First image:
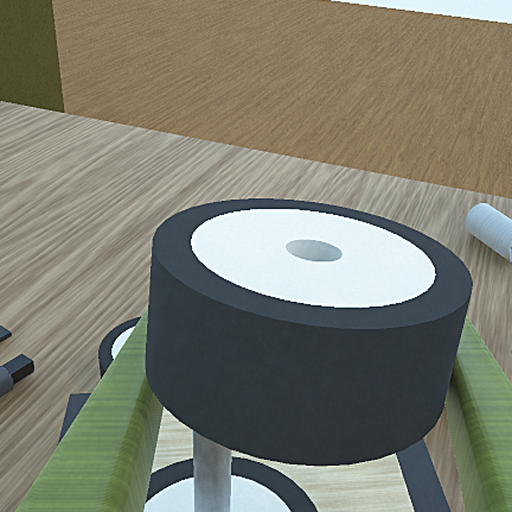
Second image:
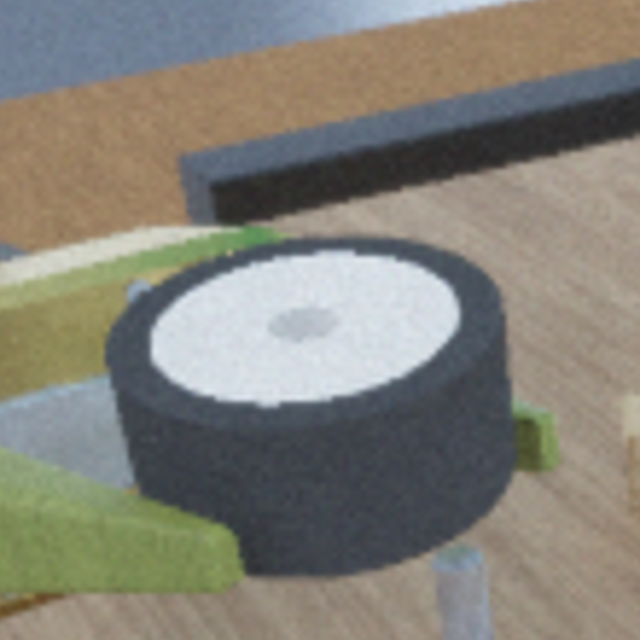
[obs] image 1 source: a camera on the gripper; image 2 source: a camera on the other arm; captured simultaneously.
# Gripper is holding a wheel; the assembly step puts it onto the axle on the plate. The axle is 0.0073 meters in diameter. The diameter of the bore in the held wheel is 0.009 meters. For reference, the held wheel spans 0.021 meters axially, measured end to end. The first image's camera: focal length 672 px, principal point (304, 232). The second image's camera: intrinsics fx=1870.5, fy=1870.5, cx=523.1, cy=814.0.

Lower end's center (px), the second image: (329, 474)
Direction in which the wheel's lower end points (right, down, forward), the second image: [0.07, 0.74, 0.67]
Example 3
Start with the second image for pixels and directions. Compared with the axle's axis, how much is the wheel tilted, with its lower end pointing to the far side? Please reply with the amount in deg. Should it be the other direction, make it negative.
9
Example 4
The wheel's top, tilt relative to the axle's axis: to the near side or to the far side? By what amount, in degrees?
Near side, 9°
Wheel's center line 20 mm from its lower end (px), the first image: (312, 258)
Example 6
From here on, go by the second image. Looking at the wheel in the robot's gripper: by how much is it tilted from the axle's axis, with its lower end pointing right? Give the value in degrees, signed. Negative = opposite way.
-1
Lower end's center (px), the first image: (296, 368)
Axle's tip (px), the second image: (455, 552)
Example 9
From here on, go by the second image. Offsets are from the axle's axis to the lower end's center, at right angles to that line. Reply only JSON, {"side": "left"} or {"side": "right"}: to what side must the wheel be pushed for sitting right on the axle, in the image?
{"side": "right"}
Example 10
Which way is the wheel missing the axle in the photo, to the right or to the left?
It's missing it to the left.
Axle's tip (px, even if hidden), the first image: (212, 412)
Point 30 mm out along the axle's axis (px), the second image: (424, 339)
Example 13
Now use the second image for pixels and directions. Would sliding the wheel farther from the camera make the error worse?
No
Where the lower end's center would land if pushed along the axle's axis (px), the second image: (349, 582)
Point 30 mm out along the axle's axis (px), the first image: (212, 274)
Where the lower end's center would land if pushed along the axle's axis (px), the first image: (290, 436)
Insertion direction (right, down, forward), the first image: [-0.07, 0.87, 0.48]
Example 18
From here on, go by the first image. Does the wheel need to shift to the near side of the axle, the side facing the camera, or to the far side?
far
